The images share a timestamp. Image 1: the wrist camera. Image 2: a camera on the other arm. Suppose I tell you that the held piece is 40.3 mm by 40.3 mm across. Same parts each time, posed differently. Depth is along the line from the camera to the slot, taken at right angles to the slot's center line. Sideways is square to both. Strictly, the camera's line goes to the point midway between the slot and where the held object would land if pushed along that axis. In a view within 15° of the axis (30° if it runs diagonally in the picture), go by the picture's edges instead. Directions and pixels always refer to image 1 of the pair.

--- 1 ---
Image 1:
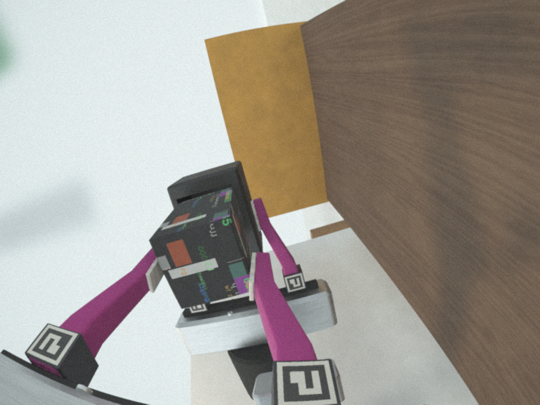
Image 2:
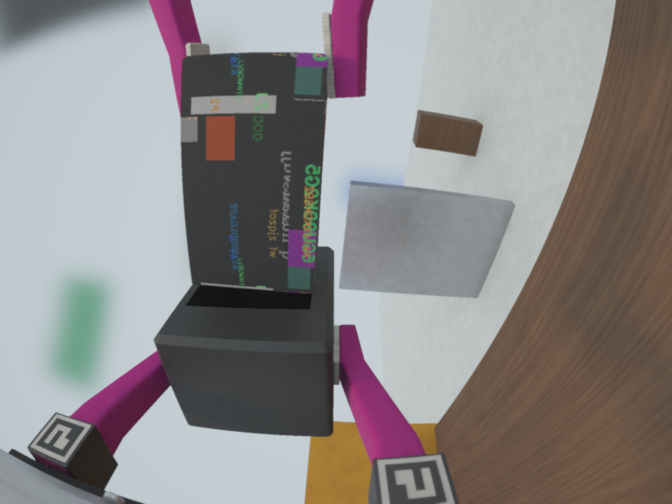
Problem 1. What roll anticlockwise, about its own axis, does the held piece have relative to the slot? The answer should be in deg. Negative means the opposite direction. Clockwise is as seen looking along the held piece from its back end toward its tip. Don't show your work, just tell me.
+1
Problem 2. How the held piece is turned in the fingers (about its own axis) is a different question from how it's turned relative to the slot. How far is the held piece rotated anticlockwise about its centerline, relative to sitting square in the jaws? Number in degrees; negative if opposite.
+17
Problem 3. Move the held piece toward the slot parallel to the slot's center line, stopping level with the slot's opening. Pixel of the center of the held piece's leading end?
(215,218)
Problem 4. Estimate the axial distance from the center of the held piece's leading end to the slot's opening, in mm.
5.9

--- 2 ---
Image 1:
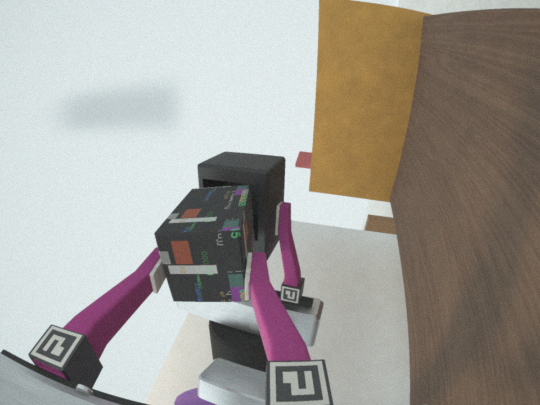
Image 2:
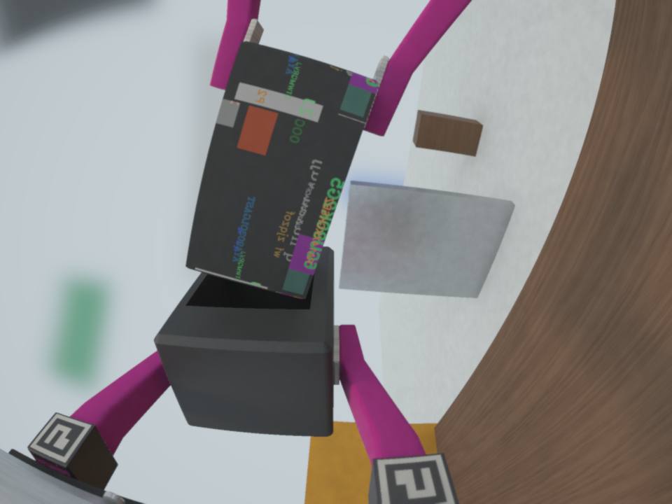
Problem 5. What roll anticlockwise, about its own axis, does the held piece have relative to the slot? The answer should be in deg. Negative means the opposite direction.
+5
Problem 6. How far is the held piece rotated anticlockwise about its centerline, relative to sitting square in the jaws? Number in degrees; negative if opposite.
+5
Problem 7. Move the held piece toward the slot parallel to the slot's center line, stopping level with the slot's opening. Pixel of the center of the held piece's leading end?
(228,209)
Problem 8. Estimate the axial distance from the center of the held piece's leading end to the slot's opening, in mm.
7.0
